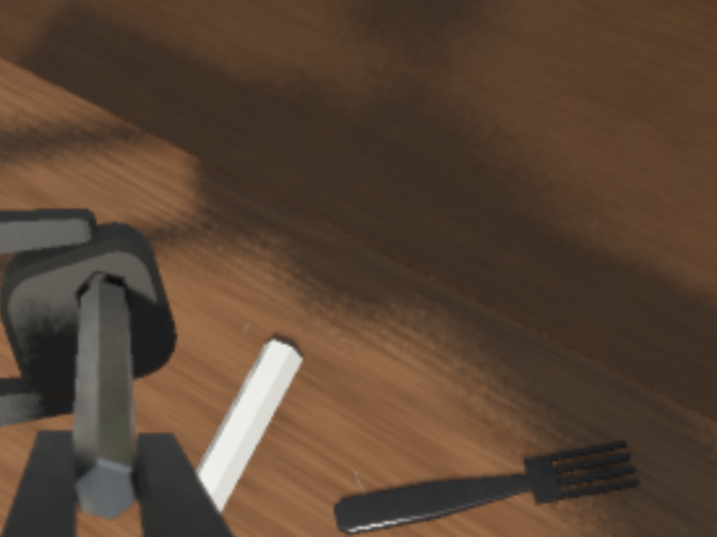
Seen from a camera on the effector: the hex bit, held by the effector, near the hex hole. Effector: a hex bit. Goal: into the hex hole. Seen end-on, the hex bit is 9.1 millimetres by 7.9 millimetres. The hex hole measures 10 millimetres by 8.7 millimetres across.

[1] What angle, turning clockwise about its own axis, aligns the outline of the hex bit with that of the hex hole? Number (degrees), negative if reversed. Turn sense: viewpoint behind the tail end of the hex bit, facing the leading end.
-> -4.7
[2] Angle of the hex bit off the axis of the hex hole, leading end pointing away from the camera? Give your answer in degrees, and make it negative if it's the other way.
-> -1.1
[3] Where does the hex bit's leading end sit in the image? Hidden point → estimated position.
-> [104, 303]
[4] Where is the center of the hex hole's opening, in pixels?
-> [103, 298]
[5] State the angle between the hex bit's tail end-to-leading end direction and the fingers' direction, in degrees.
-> 2.9 deg
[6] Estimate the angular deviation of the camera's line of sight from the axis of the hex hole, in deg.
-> 15.9 deg
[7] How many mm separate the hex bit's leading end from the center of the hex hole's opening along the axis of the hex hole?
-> 2.7 mm
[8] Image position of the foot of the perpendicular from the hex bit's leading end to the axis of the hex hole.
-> [104, 302]
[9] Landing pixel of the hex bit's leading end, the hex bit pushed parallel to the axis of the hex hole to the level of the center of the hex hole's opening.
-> [104, 299]
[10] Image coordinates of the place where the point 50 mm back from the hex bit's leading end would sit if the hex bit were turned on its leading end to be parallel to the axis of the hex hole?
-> [117, 398]
